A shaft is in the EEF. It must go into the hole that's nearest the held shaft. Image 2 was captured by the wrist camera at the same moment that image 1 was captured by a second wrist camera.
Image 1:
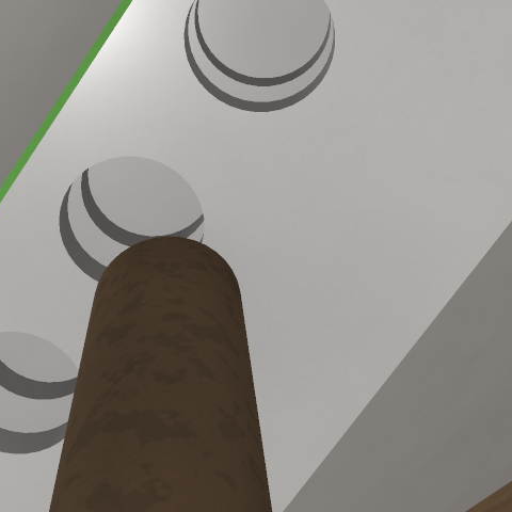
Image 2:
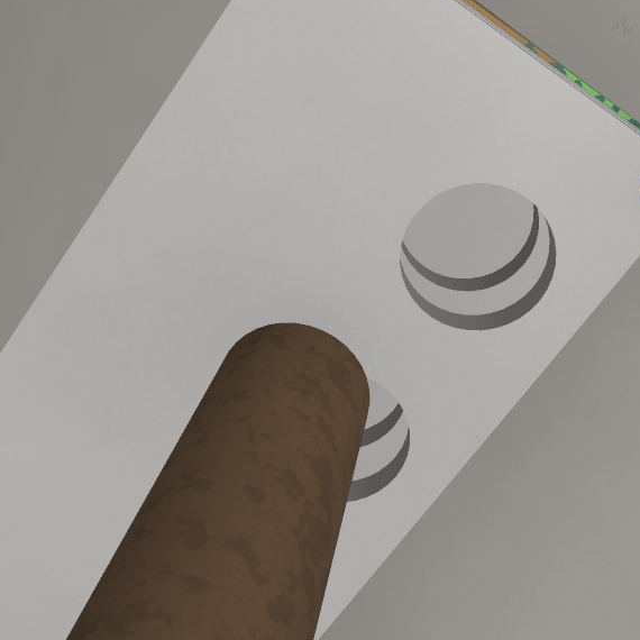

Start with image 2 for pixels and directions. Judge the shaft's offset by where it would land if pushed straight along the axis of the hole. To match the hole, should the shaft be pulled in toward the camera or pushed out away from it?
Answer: Pushed out
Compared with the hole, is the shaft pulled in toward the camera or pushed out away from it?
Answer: Pulled in
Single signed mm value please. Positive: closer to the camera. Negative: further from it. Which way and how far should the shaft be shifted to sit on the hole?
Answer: -12
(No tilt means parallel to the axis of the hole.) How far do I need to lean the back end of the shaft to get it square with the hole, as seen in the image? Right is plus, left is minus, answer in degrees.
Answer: 6.1°
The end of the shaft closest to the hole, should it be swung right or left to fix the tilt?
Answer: It should be swung left.
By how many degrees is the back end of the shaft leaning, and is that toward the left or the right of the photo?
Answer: 6.1°, toward the left.
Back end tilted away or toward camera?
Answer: away
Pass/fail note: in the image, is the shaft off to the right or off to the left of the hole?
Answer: Off to the left
